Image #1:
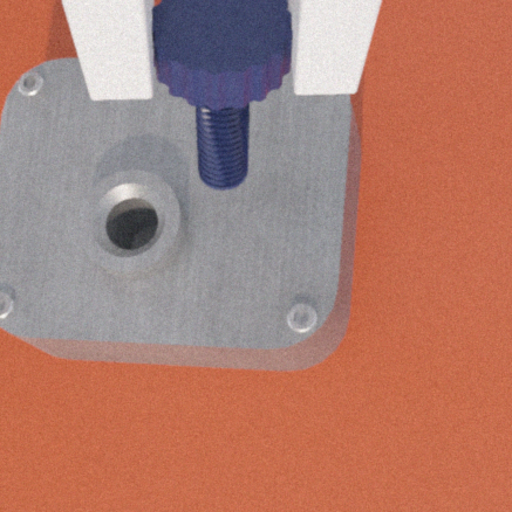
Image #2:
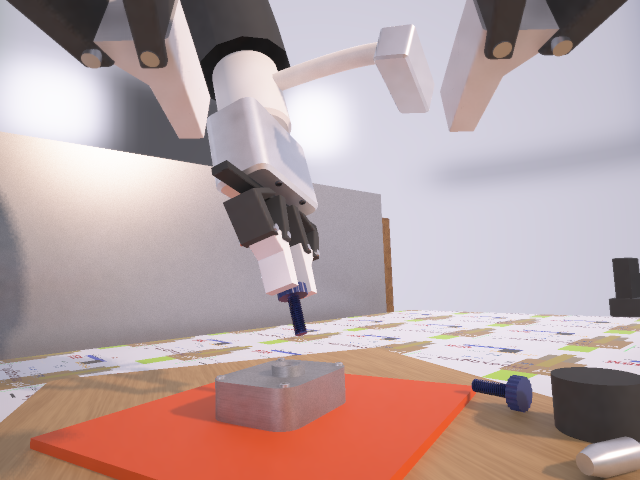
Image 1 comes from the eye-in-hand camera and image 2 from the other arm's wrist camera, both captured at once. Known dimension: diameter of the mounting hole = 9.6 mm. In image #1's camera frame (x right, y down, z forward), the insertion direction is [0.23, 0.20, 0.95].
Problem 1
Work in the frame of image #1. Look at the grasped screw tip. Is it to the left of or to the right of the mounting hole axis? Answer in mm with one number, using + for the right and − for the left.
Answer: 20
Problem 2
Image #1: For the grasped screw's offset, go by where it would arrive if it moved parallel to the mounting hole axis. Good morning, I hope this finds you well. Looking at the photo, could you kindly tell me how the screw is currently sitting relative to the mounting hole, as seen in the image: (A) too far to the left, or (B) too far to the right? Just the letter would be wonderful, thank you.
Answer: B
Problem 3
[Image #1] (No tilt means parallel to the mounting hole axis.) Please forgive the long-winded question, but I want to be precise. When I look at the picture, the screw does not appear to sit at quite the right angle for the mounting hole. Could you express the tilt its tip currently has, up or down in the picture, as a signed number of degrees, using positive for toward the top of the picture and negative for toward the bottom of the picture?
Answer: -18°
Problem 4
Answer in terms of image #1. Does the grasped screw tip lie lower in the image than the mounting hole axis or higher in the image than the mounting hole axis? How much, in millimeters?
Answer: higher, 2 mm
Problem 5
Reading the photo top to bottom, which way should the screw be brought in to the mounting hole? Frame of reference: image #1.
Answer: Toward the bottom
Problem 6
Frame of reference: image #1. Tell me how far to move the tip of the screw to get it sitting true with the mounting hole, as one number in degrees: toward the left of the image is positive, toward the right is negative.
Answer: -11°
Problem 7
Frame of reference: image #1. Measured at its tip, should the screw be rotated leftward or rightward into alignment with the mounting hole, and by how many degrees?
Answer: Rightward, 11°
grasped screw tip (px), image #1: (223, 172)
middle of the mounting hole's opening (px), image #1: (128, 220)
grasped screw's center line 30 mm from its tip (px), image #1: (221, 24)
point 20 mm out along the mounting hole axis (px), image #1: (89, 178)
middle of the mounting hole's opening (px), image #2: (288, 363)
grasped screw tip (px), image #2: (301, 334)
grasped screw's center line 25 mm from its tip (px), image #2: (292, 295)
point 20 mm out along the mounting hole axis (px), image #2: (287, 327)
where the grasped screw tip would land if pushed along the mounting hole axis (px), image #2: (302, 357)
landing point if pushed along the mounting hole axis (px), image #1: (240, 201)
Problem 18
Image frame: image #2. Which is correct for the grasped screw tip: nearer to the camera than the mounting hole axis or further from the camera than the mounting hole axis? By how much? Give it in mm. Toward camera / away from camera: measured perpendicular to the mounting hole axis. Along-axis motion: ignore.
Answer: further, 18 mm
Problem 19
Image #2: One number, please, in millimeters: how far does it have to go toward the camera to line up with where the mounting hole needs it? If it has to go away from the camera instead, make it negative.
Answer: +18 mm
